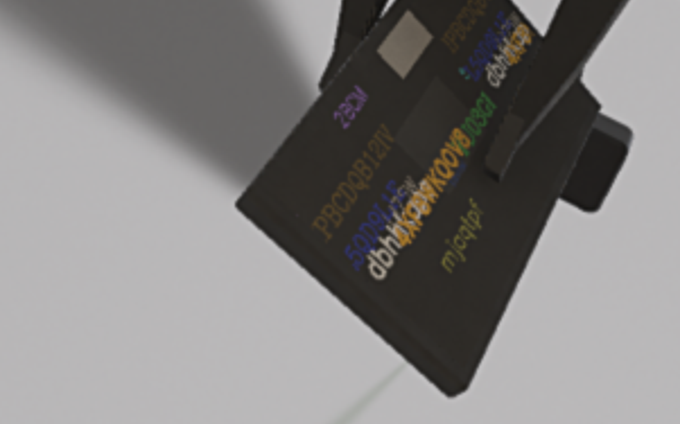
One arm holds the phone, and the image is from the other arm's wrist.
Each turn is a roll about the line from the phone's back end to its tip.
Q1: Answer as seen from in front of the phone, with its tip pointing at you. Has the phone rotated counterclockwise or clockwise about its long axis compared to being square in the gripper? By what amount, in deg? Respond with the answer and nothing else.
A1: clockwise, 25°
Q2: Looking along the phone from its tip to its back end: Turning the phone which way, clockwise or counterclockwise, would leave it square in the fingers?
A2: counterclockwise
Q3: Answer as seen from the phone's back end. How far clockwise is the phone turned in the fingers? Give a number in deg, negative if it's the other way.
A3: -25
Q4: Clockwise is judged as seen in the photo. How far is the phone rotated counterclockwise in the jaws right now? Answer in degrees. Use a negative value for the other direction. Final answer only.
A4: -25
